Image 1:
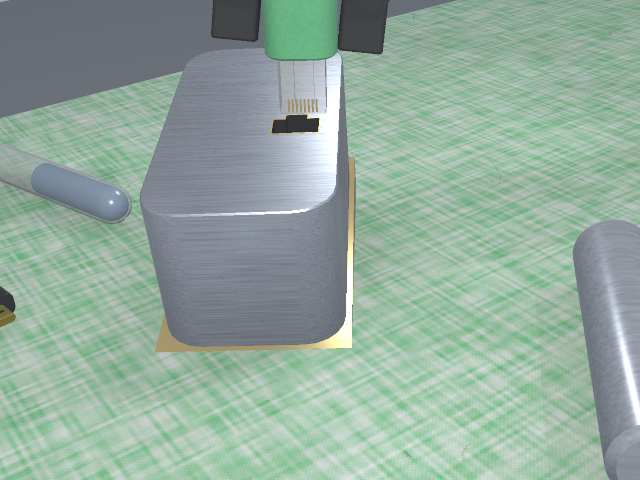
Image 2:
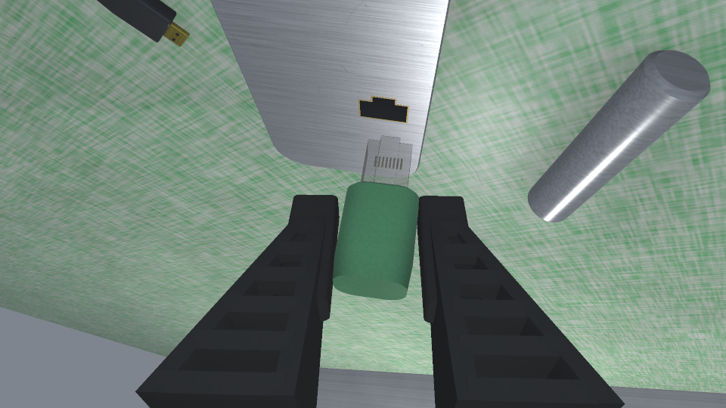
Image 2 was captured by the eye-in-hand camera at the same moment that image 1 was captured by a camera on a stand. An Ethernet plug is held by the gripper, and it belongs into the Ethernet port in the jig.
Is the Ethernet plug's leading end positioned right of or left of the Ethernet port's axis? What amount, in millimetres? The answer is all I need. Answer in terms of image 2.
Right, 3.4 mm

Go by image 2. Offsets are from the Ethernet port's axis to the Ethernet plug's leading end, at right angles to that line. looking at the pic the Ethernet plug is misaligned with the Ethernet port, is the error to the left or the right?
to the right

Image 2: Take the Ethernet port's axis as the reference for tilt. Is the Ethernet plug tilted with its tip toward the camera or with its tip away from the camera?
It's tilted 7° with its tip away from the camera.

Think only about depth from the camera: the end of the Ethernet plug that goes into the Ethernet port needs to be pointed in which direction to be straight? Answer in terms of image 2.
Toward the camera

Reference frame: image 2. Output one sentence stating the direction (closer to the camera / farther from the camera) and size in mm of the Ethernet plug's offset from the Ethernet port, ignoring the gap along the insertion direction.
The Ethernet plug is 5.0 mm farther from the camera.
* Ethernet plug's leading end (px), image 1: (303, 109)
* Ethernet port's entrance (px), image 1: (295, 125)
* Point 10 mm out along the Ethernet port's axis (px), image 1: (292, 91)
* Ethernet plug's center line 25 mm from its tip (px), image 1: (300, 11)
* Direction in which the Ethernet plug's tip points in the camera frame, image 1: [0.03, 0.87, 0.50]
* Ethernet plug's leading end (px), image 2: (389, 148)
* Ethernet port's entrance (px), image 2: (383, 111)
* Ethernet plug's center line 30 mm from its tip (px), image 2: (374, 253)
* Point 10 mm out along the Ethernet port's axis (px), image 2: (376, 144)
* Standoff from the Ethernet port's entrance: 7.7 mm
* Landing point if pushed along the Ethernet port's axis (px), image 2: (394, 124)
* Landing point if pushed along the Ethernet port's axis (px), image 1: (306, 135)
